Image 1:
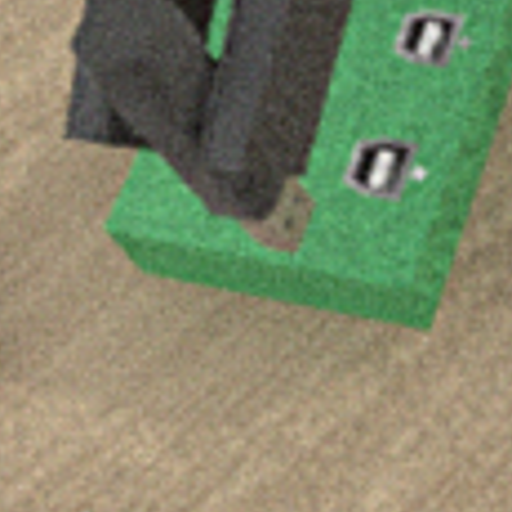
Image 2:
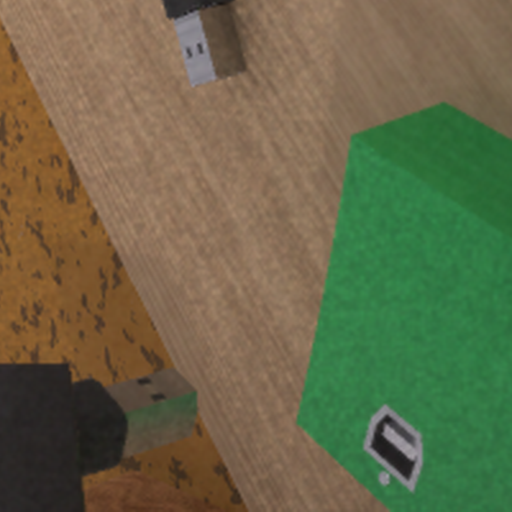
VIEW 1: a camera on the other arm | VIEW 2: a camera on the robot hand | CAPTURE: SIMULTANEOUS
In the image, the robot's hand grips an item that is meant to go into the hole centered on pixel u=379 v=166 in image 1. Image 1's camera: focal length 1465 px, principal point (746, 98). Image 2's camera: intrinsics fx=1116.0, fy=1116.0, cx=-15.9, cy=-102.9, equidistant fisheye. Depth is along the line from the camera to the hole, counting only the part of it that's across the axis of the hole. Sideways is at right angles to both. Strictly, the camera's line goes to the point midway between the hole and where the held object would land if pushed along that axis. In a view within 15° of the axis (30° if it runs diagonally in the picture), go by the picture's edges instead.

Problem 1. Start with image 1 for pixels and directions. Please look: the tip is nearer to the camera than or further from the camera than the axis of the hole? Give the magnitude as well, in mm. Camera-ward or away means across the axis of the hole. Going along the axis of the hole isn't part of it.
13.7 mm nearer
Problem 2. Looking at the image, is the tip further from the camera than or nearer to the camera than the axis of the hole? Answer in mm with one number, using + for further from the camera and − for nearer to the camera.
-13.7
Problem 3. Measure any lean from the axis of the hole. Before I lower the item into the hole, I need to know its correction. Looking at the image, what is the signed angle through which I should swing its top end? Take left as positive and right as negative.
-4°
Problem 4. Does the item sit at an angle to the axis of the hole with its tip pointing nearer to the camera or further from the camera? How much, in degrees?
4 degrees nearer
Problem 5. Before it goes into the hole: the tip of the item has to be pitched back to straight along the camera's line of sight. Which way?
Away from the lens
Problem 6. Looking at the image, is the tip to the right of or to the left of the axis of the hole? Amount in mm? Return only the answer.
16.4 mm left
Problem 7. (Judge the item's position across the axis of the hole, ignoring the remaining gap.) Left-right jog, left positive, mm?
-16.4 mm
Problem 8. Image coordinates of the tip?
(283, 225)
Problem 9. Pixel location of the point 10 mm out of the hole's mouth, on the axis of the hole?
(366, 136)
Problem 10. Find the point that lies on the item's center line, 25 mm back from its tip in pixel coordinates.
(212, 139)
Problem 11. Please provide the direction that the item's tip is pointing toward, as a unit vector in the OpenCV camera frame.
[0.09, 0.51, 0.85]
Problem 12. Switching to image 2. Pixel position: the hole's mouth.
(395, 445)
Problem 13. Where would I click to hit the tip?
(181, 398)
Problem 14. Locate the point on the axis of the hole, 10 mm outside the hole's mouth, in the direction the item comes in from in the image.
(339, 474)
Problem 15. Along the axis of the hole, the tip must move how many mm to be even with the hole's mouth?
21.1 mm
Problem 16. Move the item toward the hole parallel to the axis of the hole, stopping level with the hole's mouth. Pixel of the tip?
(302, 348)
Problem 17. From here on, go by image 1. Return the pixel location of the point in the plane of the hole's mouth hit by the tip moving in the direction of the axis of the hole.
(320, 284)
